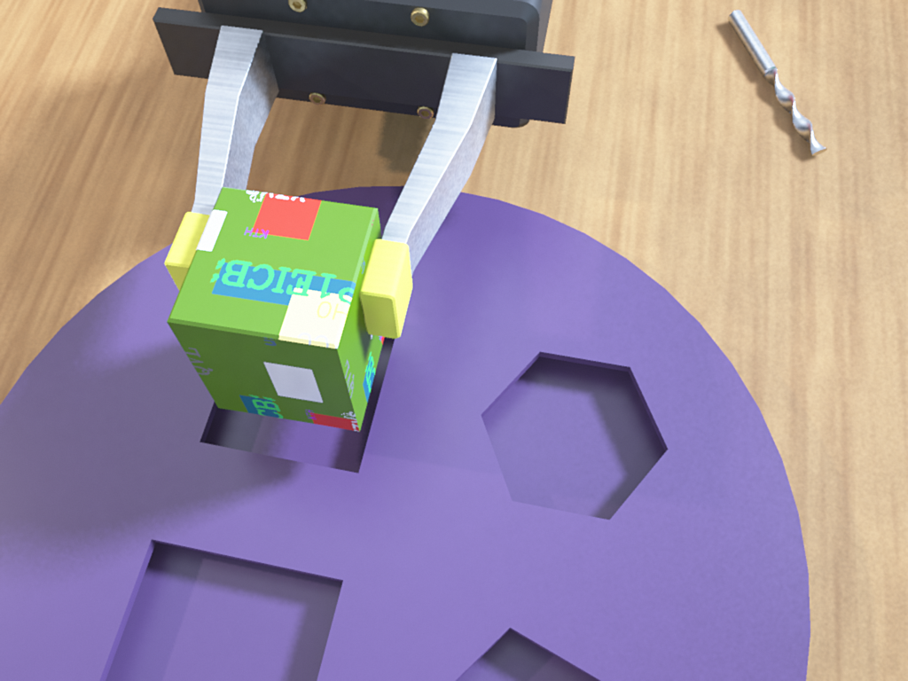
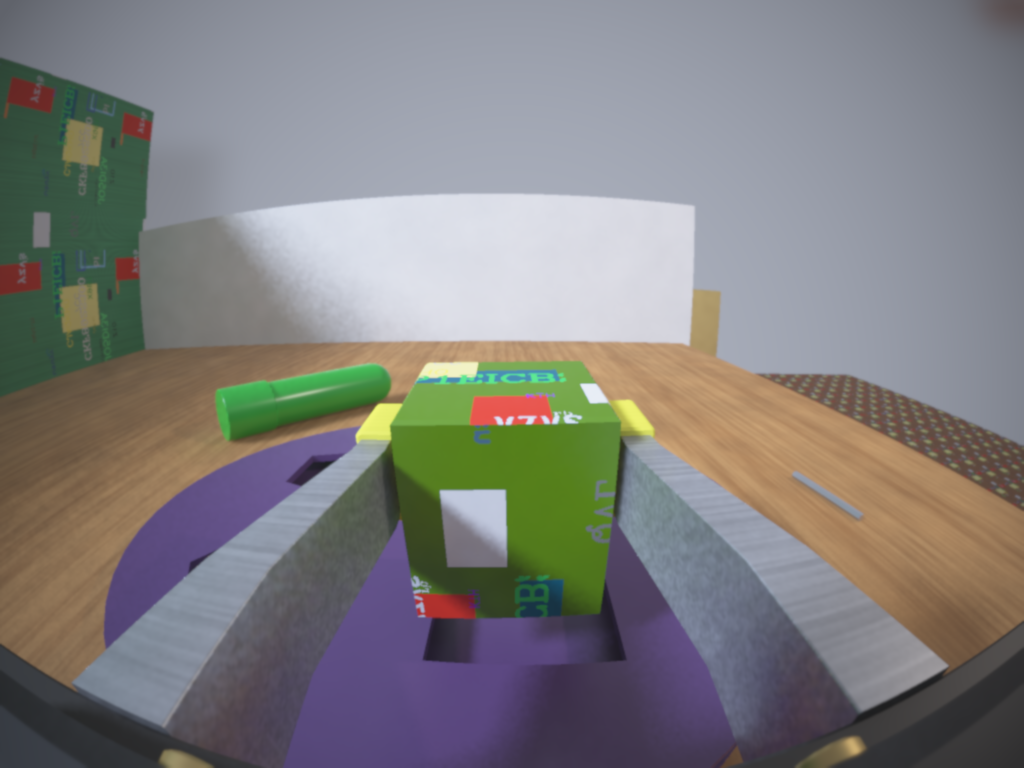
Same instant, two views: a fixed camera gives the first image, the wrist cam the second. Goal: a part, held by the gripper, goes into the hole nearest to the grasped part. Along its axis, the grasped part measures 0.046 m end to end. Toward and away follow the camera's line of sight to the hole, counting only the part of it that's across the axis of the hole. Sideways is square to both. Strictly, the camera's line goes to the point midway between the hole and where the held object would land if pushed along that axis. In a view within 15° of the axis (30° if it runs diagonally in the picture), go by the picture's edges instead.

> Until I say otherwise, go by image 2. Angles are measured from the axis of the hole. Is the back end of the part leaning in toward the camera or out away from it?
toward

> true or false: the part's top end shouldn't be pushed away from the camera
false

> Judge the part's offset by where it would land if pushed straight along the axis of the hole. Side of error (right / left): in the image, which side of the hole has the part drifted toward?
Left

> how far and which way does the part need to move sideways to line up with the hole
4.2 mm right

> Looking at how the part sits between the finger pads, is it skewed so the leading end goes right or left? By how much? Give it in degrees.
0°

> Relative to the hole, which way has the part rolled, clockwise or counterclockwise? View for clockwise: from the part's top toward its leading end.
counterclockwise

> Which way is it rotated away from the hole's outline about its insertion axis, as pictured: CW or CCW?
CCW

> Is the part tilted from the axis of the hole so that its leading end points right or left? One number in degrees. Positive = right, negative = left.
1

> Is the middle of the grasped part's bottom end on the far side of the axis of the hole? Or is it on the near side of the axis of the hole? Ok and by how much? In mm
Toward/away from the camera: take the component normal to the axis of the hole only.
near side, 2.2 mm

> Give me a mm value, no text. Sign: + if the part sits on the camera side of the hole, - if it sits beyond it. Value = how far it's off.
2.2

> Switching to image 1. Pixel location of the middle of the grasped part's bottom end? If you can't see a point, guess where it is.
[308, 357]

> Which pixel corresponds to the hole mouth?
[301, 382]

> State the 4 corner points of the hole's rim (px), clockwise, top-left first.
[250, 299], [398, 325], [358, 473], [199, 442]

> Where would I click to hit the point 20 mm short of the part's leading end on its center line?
[295, 319]

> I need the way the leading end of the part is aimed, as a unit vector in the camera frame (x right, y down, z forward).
[0.01, 0.49, 0.87]

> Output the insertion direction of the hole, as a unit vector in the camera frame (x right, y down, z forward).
[0.04, 0.44, 0.90]

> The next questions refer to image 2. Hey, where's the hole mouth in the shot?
[523, 600]

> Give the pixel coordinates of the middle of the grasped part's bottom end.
[507, 564]

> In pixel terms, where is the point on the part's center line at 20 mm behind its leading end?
[506, 495]

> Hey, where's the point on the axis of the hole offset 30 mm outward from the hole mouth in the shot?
[526, 503]

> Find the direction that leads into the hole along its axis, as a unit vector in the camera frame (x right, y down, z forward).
[-0.01, 0.97, 0.24]

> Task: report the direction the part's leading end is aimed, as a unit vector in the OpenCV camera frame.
[0.01, 0.95, 0.30]

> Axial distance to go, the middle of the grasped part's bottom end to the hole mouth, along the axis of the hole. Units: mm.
13.9 mm

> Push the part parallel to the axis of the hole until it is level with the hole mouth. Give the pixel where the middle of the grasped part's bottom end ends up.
[507, 605]

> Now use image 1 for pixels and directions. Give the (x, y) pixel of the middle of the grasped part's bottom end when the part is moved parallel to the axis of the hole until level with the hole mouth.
[317, 377]

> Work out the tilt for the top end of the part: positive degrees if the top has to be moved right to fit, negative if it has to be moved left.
-3°

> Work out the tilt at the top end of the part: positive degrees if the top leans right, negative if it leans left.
+3°
